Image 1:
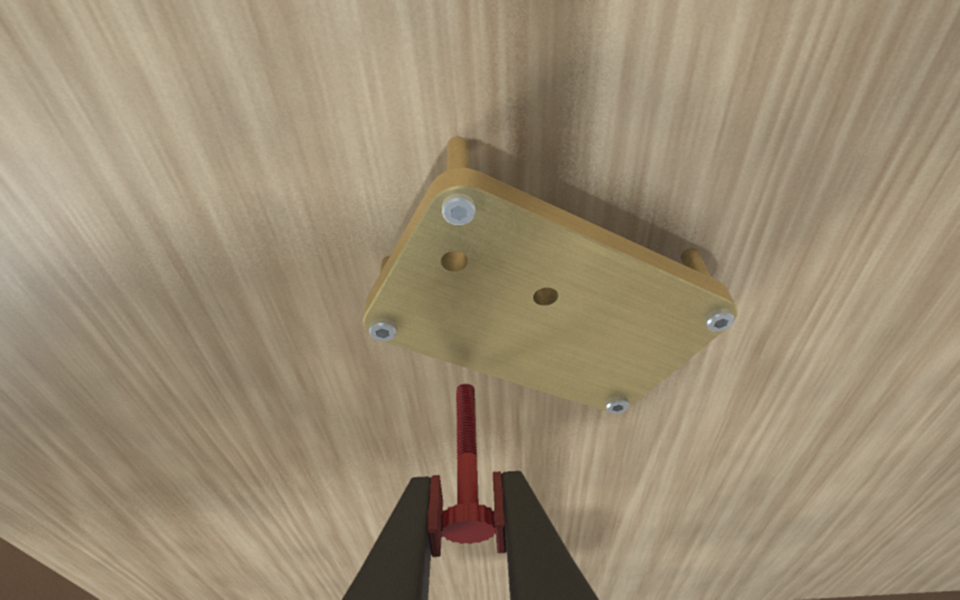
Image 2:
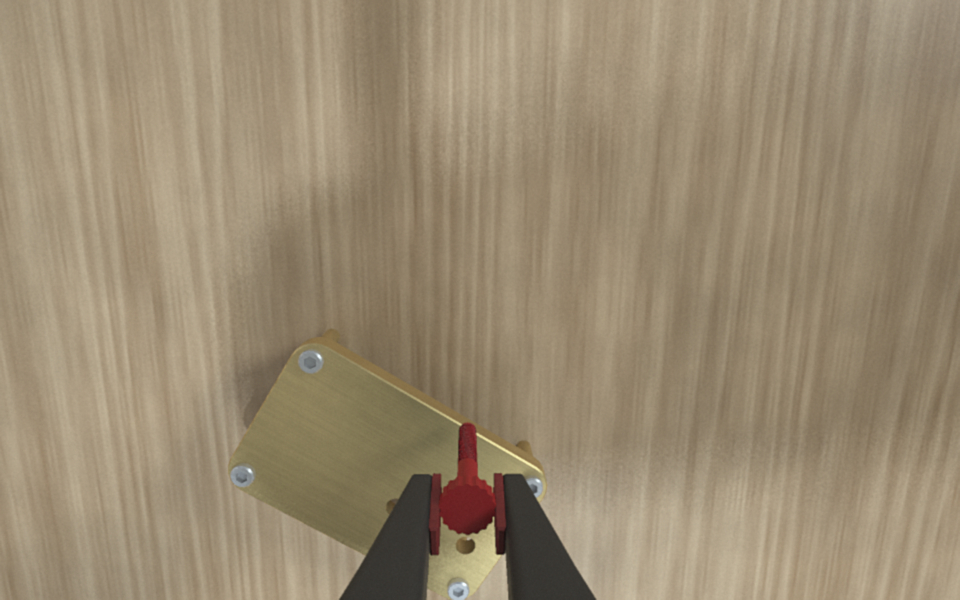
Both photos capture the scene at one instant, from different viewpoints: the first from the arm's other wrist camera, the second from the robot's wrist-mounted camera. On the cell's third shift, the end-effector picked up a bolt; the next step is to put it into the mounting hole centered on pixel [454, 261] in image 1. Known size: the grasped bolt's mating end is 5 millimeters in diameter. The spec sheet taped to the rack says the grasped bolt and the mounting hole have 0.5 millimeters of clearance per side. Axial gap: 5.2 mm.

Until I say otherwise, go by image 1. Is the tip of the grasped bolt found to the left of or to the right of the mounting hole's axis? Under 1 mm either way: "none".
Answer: Right

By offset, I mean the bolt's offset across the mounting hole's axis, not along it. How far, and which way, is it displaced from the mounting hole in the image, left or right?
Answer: 2.2 mm right

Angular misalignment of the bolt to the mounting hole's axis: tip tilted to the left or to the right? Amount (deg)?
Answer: 0.0°

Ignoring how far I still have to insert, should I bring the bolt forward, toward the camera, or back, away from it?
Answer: I should bring it forward.

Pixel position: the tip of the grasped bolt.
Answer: (465, 388)

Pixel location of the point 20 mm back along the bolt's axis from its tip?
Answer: (467, 457)

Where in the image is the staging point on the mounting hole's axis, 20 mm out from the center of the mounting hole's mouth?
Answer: (454, 329)

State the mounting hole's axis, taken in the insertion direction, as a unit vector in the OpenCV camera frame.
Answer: [-0.04, -0.71, 0.71]

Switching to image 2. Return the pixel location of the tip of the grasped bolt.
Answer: (467, 430)

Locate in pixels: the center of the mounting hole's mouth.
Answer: (465, 545)

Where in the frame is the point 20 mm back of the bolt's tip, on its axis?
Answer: (467, 467)

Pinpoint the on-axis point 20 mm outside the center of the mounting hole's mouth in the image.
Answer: (465, 594)

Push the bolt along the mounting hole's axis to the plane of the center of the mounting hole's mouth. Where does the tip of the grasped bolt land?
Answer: (467, 422)

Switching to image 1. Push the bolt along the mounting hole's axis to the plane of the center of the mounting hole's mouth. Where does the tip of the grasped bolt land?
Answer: (465, 372)
